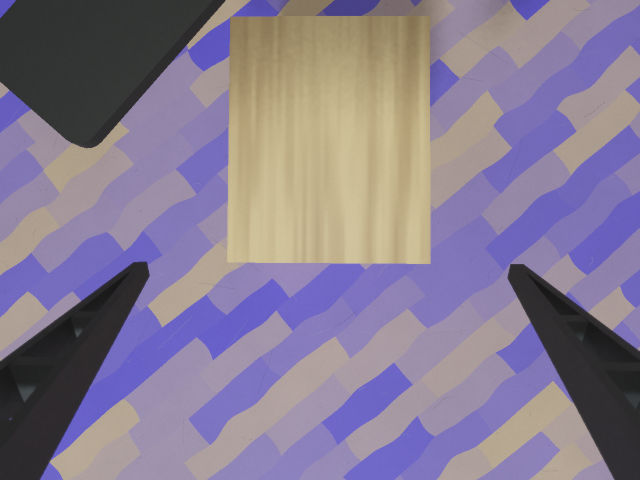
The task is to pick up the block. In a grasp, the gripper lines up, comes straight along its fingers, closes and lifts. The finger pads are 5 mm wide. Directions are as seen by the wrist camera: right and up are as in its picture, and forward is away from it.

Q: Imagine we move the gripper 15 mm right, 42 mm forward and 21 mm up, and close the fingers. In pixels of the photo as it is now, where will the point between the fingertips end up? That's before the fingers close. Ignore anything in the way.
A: (367, 204)

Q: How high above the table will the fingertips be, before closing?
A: 60 mm

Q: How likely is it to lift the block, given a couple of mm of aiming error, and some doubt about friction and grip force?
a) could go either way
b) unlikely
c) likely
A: c

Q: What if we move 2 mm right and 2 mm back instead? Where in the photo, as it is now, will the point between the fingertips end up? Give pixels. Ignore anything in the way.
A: (336, 270)

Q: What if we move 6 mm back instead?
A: (327, 271)

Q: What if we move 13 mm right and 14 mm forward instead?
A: (367, 266)

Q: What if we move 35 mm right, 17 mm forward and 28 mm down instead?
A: (437, 357)

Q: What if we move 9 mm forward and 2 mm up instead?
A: (327, 261)

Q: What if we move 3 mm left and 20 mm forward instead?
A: (318, 265)

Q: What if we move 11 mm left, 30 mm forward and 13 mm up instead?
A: (292, 226)
